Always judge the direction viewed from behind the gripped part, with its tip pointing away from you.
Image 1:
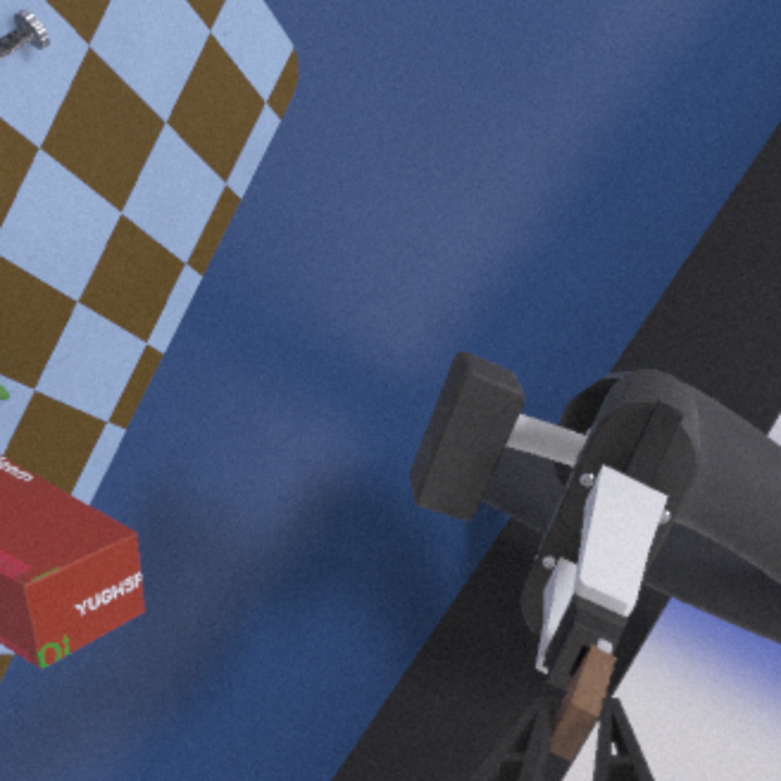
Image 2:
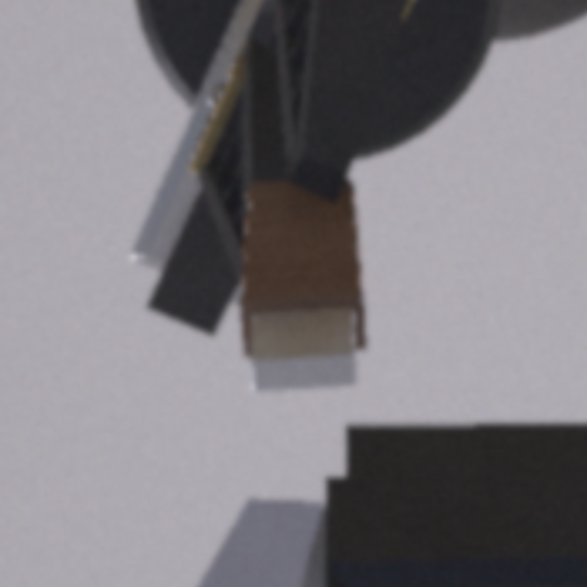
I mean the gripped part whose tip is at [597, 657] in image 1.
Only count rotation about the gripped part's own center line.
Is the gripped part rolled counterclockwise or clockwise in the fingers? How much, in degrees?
Clockwise, 28.6 degrees
